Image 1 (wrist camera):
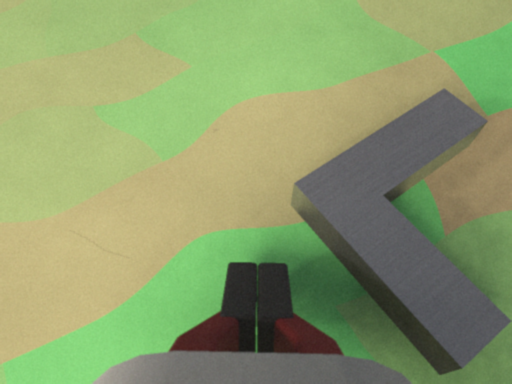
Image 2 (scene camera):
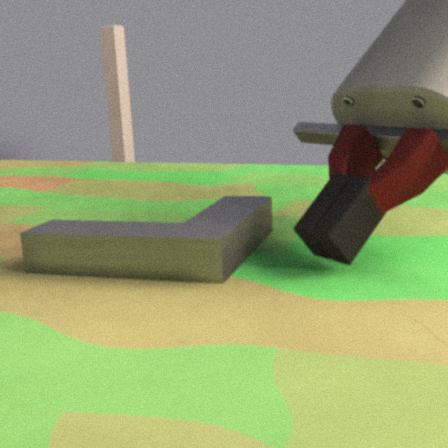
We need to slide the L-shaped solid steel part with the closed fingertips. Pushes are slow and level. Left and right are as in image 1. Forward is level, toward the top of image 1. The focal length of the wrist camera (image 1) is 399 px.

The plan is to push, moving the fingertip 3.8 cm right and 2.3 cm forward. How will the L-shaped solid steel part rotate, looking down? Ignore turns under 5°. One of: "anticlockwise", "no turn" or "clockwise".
no turn
